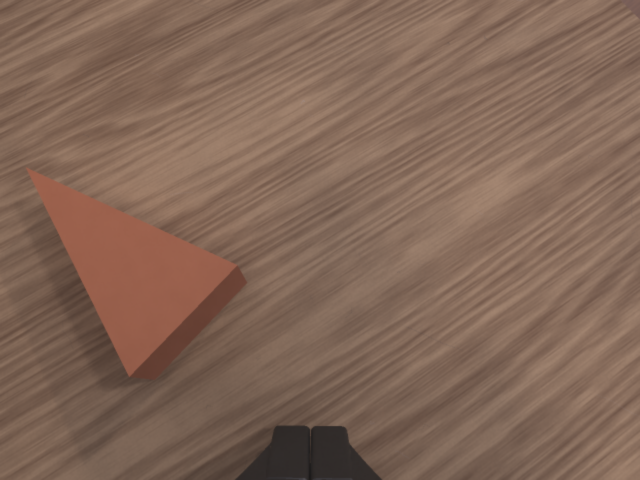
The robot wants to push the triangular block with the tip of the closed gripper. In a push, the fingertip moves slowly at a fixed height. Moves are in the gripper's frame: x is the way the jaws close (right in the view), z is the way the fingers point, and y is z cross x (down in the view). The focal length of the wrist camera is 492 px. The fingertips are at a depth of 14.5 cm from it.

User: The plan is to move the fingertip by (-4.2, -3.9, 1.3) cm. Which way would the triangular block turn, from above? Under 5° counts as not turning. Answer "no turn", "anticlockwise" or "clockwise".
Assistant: no turn

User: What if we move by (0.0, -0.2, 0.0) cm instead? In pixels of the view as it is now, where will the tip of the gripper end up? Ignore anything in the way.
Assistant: (310, 448)

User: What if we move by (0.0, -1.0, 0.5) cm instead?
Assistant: (310, 412)

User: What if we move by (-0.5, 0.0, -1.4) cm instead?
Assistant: (291, 476)

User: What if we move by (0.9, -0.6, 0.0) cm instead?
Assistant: (339, 434)
